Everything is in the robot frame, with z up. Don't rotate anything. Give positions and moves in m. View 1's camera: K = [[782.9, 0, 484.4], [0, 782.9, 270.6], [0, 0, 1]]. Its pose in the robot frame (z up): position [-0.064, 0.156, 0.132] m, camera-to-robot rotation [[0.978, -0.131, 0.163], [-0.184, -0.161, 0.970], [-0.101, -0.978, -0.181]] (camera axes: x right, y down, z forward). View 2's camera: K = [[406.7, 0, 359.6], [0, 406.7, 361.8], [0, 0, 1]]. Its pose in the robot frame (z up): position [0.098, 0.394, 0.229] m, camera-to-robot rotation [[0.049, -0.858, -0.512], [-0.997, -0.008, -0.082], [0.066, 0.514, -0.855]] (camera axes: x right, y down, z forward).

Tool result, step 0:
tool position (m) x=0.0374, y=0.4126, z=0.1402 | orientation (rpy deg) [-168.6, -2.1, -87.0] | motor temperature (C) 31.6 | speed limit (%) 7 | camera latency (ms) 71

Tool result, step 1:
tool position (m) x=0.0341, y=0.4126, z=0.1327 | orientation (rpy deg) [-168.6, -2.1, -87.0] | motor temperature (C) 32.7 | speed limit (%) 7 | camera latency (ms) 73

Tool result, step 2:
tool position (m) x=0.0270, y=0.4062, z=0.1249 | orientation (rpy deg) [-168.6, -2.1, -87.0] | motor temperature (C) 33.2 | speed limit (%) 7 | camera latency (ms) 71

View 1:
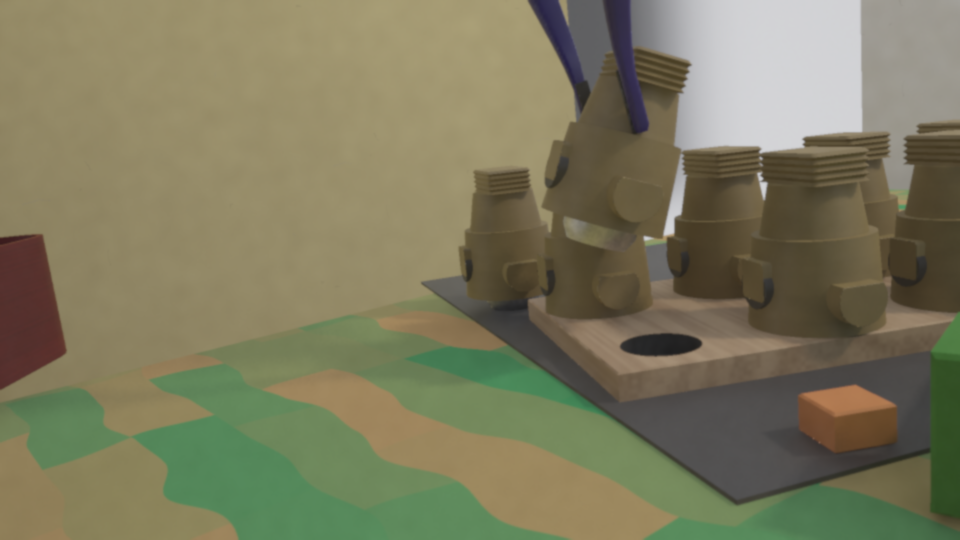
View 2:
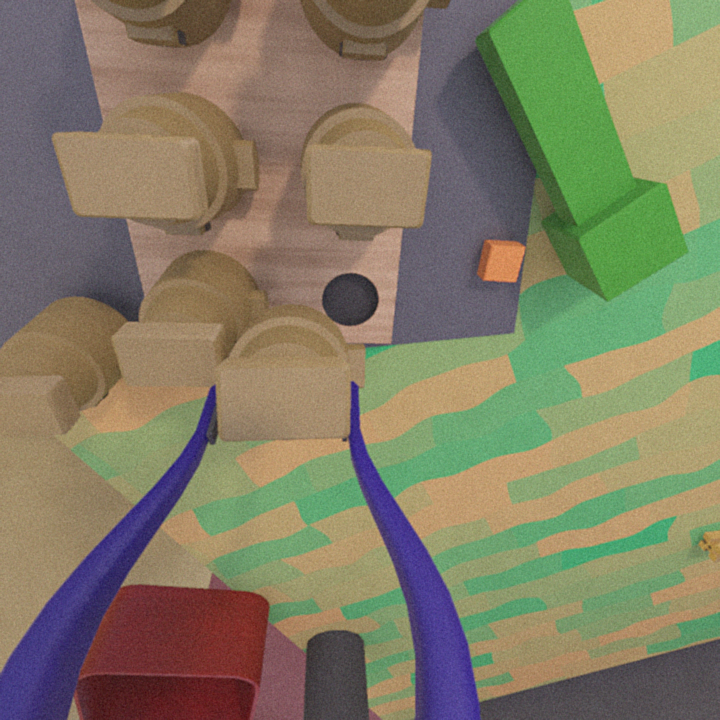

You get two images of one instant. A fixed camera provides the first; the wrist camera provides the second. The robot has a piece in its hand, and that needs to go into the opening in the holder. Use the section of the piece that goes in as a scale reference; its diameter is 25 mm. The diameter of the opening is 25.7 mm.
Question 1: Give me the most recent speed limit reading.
7%
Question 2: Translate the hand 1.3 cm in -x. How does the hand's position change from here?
x=-0.0130, y=0.0000, z=0.0000
